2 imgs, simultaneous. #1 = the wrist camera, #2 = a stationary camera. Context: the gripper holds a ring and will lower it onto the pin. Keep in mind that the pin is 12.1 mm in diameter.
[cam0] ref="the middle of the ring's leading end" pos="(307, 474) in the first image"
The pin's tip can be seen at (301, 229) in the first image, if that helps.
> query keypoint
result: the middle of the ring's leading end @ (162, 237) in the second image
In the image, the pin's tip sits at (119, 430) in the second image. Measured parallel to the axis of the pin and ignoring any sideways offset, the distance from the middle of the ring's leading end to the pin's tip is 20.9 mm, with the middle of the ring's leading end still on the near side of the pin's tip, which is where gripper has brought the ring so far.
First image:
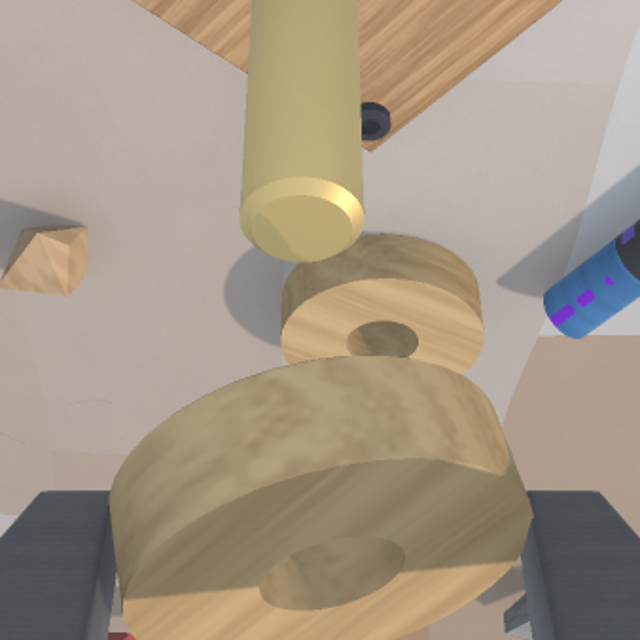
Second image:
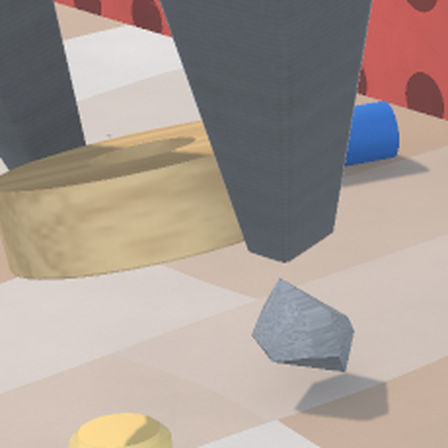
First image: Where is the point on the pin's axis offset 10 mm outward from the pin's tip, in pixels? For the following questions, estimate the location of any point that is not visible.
(300, 312)
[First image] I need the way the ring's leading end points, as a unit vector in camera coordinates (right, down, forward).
[-0.23, -0.74, 0.64]
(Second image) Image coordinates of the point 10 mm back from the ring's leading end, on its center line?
(141, 152)
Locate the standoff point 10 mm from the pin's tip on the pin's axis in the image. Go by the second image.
(109, 351)
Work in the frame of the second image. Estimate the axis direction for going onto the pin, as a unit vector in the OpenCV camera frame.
[0.03, 0.86, 0.51]
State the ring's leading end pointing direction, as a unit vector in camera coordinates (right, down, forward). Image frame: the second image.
[0.19, 0.91, 0.35]
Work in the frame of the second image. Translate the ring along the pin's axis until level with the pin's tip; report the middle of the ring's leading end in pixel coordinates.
(179, 402)
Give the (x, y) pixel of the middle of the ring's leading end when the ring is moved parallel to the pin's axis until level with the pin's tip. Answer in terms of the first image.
(308, 294)
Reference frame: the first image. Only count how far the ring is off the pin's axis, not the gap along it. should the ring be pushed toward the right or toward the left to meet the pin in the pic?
toward the left
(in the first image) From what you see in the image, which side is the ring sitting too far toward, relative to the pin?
The right
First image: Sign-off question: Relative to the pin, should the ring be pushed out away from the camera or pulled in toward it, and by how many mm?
In toward the camera, 9.9 mm
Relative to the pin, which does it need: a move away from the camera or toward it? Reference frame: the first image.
toward
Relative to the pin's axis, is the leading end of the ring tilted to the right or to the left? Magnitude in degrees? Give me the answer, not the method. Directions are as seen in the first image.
13° left
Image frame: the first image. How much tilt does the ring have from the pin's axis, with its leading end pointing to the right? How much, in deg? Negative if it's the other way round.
-13
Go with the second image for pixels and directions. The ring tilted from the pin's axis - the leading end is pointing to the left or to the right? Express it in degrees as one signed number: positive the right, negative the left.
8
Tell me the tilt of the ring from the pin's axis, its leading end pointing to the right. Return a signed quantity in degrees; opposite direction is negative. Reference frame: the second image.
8
